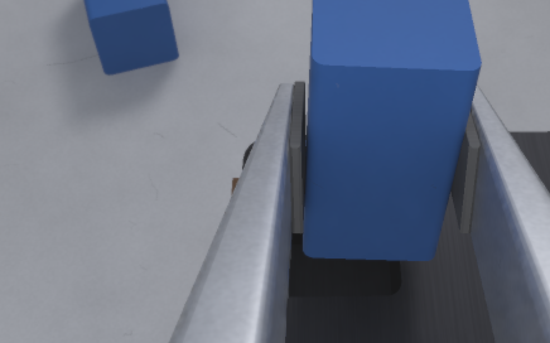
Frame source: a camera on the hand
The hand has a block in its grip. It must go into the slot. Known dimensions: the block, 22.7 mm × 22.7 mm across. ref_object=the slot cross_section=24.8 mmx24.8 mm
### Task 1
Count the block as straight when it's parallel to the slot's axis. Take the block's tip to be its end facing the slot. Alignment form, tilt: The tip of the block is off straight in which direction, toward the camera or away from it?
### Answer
The tip is off straight by 5° toward the camera.
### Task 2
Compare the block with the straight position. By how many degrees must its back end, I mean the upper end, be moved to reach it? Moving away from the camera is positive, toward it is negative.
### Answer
-5°
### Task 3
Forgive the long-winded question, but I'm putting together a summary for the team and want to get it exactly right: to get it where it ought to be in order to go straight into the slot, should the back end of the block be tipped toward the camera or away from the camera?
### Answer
Toward
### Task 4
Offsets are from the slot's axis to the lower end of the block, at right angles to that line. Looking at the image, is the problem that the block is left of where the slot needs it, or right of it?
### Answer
It's right of it.
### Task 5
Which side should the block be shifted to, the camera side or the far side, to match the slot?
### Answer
The far side, 2 mm.
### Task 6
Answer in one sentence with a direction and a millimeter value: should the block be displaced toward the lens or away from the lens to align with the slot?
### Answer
It should be displaced 2 mm away from the lens.
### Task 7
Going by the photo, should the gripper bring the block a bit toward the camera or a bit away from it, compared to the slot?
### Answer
A bit away from the camera, 2 mm.
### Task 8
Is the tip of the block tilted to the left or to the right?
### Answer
The tip is tilted to the left.
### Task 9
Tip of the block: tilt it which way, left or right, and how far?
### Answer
3° to the right
